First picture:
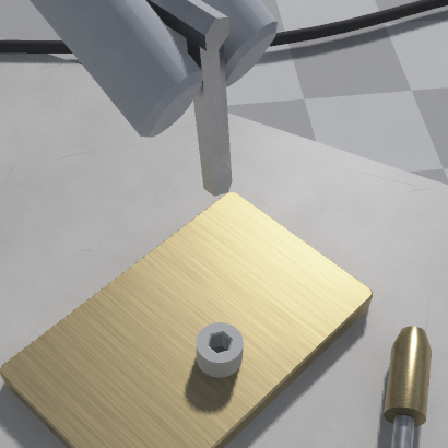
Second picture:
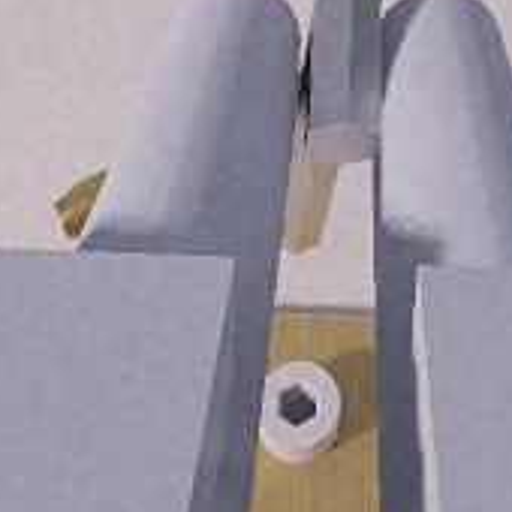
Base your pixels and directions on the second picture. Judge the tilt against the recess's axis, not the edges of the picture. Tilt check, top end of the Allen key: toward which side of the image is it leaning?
Right
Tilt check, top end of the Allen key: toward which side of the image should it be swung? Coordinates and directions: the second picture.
Left
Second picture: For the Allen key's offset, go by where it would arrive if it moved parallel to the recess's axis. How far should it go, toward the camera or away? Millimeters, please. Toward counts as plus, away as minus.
-1.6 mm
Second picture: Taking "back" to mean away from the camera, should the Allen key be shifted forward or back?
back
